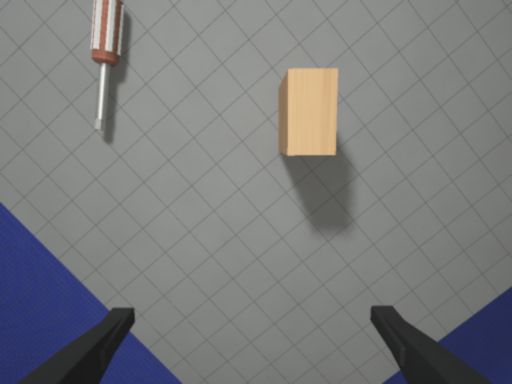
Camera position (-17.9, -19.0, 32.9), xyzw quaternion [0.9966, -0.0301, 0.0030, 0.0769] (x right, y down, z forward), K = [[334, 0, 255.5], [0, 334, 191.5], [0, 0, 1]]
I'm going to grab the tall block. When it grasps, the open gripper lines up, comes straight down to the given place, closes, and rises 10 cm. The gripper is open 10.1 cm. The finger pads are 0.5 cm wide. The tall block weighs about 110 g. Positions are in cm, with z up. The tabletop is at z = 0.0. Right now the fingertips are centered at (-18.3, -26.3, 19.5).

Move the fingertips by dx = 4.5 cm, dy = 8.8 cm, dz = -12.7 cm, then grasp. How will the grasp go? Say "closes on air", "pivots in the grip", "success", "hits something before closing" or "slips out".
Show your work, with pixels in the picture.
Open fingertips: (239, 118) and (370, 118)
Their height above the table: 6.8 cm
Way in: clear.
The fingers overlap it by 2.0 cm from their tips.
Width at the pads: 3.4 cm
Once gripped, the pads press on it head-on.
Weight: about 110 g
Center of mass: (303, 116), 0.3 cm horizontally from the middle of where it's gripped
The pads can hold that.
Answer: success

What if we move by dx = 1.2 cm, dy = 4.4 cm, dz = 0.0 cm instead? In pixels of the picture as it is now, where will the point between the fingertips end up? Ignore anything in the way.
(275, 213)

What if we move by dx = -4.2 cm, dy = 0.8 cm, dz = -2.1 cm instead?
(166, 281)

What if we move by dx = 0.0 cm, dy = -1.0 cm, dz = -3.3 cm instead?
(254, 299)
